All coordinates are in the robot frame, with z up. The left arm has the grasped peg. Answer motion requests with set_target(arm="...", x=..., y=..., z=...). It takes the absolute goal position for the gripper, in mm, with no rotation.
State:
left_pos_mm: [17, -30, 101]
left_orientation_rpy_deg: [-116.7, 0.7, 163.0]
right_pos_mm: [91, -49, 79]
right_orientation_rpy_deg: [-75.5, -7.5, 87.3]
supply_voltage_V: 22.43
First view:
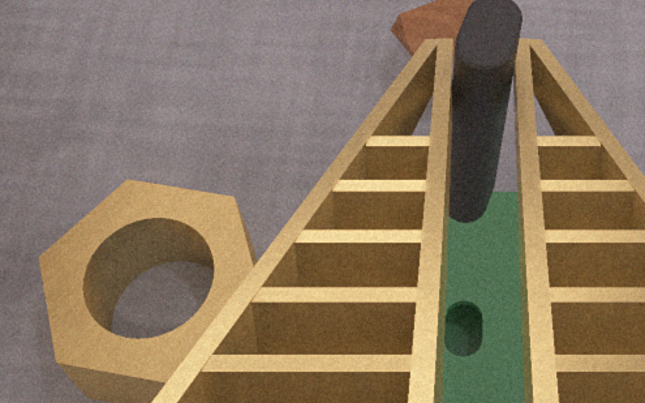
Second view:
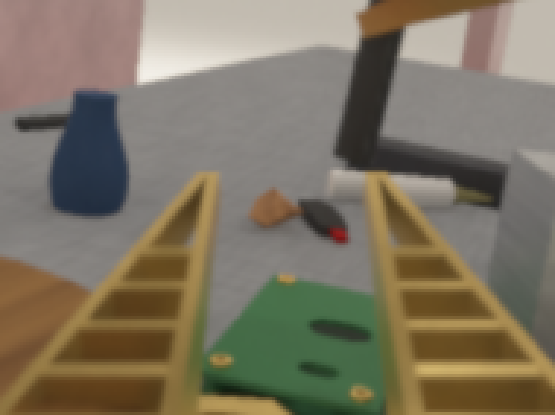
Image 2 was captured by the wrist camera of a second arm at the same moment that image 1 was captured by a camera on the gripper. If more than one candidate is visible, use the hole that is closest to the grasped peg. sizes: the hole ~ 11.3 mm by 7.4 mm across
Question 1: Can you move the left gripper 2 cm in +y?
set_target(arm="left", x=17, y=-10, z=101)
